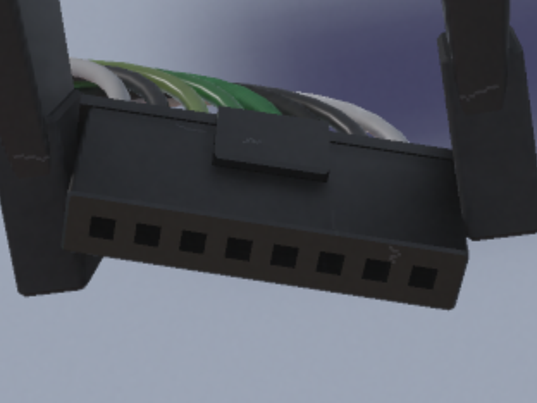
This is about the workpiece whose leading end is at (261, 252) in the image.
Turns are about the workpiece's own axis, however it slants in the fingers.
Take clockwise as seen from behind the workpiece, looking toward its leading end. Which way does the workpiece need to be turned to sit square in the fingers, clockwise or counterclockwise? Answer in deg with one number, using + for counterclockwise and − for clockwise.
-19
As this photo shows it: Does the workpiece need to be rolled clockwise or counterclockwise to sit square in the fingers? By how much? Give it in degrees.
19 deg counterclockwise
